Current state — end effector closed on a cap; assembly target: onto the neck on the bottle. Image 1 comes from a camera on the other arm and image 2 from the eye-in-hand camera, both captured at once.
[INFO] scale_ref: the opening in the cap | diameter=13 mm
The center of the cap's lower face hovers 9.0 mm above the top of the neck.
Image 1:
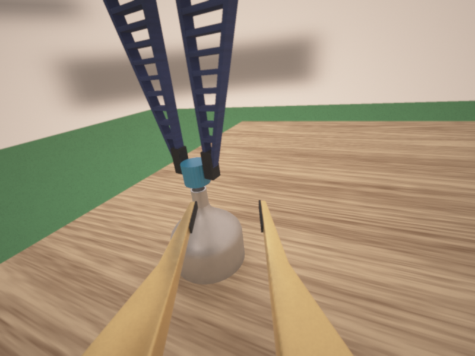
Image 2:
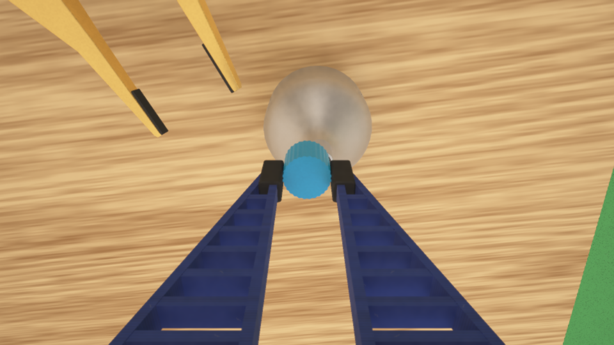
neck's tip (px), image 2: [320, 163]
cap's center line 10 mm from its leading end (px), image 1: [195, 169]
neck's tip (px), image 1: [198, 188]
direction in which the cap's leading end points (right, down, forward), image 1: [0.09, 0.90, 0.43]
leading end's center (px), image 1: [197, 182]
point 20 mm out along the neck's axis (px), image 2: [321, 185]
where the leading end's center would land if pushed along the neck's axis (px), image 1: [199, 193]
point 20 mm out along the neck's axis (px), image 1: [193, 163]
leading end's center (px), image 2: [307, 161]
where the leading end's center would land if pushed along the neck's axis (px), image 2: [307, 152]
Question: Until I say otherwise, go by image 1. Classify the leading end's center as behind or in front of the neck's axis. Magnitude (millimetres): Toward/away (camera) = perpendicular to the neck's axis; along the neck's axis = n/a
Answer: 8 mm in front
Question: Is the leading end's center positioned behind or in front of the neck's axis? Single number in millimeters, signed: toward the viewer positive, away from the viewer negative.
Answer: 8
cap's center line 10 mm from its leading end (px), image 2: [307, 172]
